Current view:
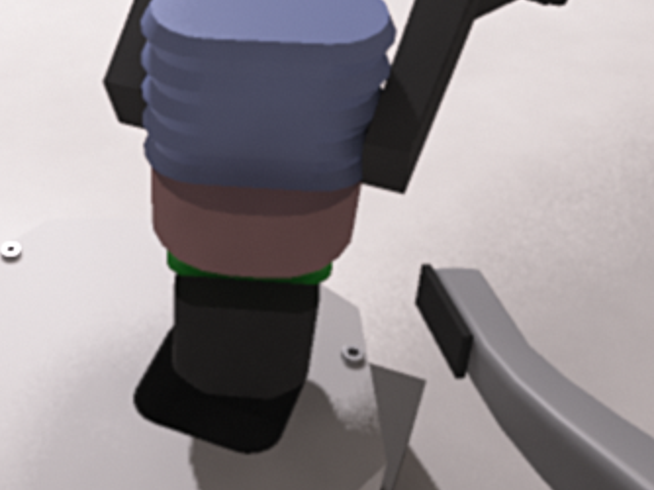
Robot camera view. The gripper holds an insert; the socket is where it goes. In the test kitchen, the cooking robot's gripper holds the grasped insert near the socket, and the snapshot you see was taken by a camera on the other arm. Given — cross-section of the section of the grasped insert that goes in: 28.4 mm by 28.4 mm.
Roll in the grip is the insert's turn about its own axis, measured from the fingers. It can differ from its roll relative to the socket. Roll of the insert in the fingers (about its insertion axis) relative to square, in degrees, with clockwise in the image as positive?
-17°
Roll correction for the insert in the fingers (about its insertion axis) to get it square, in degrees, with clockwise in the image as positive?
17°
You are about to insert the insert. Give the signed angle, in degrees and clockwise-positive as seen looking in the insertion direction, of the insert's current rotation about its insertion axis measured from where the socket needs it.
-17°
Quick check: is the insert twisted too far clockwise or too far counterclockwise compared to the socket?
counterclockwise
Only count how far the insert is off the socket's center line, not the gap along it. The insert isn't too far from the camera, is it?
Yes, it is.
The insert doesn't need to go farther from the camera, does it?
No, it doesn't.
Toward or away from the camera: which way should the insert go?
Toward the camera
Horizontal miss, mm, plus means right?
3.6 mm
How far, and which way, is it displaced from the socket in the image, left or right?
3.6 mm right
